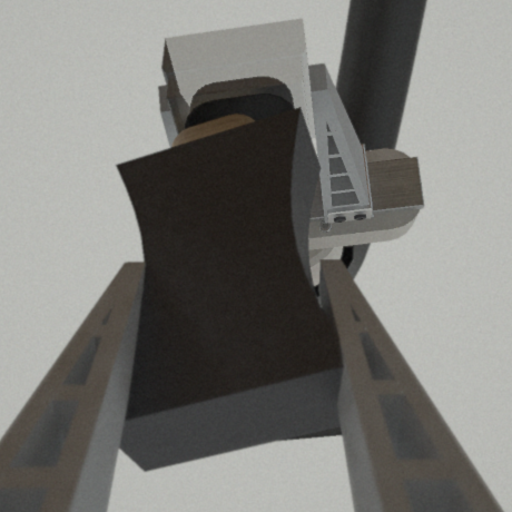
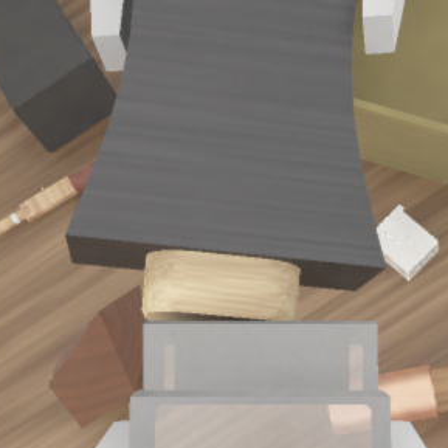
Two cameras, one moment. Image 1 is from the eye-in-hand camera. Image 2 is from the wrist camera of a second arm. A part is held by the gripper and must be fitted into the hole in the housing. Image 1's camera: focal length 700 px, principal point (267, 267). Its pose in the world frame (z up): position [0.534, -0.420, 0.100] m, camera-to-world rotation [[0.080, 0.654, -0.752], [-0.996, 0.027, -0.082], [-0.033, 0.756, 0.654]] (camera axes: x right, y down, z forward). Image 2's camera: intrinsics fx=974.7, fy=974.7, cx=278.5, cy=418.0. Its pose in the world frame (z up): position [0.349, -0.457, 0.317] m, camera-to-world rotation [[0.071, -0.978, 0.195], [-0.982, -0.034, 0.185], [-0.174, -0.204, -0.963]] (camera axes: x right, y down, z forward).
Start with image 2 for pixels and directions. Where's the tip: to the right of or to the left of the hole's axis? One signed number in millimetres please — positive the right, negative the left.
-6.2
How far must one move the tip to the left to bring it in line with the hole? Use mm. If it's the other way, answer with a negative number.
-6.2
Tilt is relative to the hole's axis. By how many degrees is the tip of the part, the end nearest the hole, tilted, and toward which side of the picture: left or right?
4° to the left
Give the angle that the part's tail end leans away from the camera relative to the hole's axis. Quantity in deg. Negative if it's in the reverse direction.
0
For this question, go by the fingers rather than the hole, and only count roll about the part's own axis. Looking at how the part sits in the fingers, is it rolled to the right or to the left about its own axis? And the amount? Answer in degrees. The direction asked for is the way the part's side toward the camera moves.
18° right
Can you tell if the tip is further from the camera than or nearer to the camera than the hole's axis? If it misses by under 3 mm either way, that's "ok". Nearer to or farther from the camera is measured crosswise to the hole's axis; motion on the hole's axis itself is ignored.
ok
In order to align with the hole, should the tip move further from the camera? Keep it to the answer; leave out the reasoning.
Yes
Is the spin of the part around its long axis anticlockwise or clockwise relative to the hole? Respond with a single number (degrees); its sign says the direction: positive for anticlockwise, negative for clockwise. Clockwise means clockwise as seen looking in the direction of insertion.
+9
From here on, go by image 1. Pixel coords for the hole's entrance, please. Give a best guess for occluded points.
(242, 130)
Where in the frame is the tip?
(218, 143)
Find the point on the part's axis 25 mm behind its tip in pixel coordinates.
(224, 217)
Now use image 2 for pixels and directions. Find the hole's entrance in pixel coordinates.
(262, 333)
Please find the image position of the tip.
(218, 322)
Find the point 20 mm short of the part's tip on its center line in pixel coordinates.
(228, 185)
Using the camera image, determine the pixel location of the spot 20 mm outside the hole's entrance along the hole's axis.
(262, 197)
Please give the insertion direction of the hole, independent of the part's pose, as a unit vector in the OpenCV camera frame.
[0.00, 1.00, -0.06]
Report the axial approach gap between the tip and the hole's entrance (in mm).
1.3
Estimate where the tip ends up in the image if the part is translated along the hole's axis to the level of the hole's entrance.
(218, 332)
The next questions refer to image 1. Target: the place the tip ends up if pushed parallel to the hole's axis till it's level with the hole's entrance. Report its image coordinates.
(218, 139)
